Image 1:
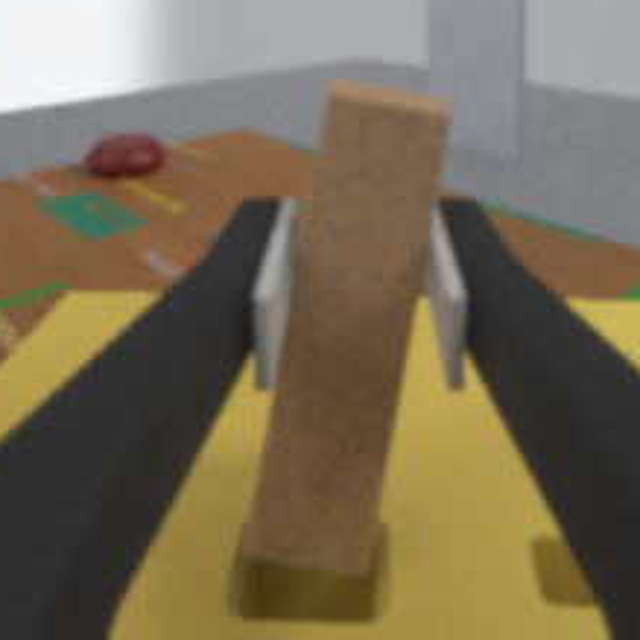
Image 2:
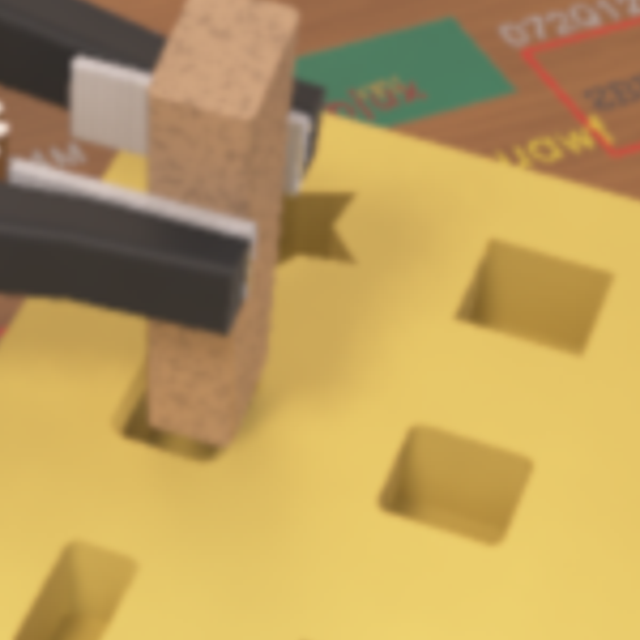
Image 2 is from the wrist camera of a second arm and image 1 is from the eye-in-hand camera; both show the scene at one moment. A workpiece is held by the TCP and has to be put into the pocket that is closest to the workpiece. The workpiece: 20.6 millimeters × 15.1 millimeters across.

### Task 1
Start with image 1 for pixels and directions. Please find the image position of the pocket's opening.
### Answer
(311, 562)
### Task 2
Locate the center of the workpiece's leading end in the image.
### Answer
(308, 527)
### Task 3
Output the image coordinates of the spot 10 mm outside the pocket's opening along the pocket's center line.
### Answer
(311, 502)
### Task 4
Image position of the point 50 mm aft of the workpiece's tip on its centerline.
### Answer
(362, 240)
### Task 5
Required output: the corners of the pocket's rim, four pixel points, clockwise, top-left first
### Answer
(254, 520), (377, 523), (377, 612), (234, 607)
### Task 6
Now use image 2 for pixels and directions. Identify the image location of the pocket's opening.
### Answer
(187, 399)
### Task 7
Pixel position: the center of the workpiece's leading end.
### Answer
(208, 388)
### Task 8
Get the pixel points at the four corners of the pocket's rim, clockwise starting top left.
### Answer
(165, 343), (255, 371), (210, 457), (118, 427)
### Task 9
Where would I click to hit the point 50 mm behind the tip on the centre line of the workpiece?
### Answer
(217, 182)
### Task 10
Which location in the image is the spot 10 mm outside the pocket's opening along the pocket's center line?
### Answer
(192, 355)
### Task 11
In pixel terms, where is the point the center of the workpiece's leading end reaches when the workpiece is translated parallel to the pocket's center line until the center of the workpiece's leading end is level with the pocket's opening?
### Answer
(206, 401)
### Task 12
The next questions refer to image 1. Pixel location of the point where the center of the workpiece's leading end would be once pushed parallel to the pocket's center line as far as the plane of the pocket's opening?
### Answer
(308, 545)
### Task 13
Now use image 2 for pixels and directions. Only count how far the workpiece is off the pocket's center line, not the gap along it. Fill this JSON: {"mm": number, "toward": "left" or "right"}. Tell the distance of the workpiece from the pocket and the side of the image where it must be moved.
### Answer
{"mm": 3.3, "toward": "left"}
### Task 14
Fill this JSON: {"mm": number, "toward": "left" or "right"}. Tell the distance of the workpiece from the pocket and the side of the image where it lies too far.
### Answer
{"mm": 3.3, "toward": "right"}
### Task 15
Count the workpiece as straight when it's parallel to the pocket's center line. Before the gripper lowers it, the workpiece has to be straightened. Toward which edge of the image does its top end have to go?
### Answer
Right
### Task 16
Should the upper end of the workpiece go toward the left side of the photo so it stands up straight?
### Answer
No
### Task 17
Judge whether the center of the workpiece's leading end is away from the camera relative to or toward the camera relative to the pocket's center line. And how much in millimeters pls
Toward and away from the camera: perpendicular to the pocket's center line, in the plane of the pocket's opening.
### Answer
Toward, 0.2 mm
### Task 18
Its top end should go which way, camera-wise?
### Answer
Away from the camera.
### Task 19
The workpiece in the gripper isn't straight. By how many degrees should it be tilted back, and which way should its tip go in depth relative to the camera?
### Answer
10.3°, tip toward the camera
